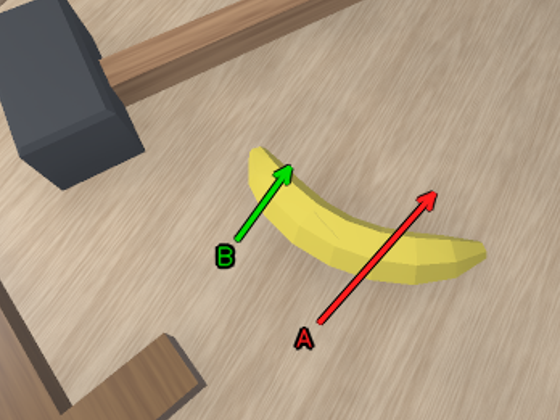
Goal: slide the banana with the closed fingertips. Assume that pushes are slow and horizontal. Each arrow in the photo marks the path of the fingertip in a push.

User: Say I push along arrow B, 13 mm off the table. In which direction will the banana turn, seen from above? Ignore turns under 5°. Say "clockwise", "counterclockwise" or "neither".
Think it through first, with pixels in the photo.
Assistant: The push goes from (237, 239) to (288, 168).
In the photo, it goes mostly up.
The center of mass is at (347, 229).
The push's line passes left of the center of mass.
Pushing up, left of the center of mass, turns it clockwise.
Answer: clockwise
